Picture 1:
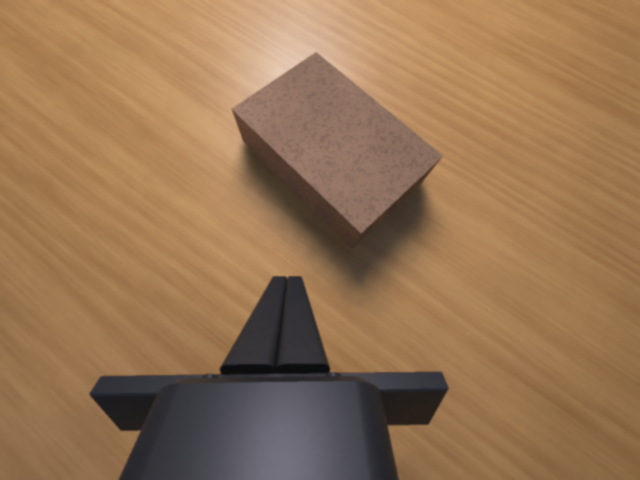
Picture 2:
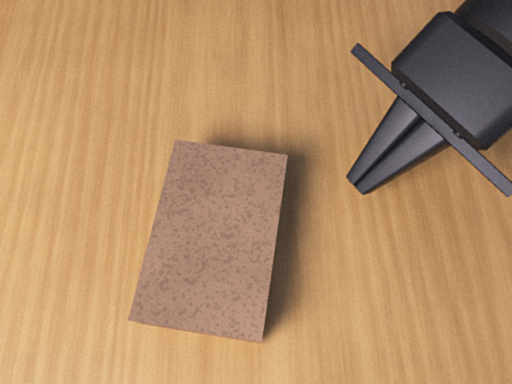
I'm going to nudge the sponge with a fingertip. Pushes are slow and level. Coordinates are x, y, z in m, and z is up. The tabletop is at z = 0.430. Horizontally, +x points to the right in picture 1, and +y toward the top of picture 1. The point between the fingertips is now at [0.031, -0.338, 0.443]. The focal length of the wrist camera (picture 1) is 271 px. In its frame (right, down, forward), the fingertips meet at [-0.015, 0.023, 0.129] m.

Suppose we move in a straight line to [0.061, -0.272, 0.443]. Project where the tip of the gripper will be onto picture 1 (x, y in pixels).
[346, 169]

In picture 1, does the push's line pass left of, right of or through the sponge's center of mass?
Right of it

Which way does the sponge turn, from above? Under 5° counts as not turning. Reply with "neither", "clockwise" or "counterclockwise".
counterclockwise

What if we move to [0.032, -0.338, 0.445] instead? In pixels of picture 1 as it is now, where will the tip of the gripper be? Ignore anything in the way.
[290, 288]

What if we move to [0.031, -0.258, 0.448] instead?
[292, 141]

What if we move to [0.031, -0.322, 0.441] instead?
[289, 257]
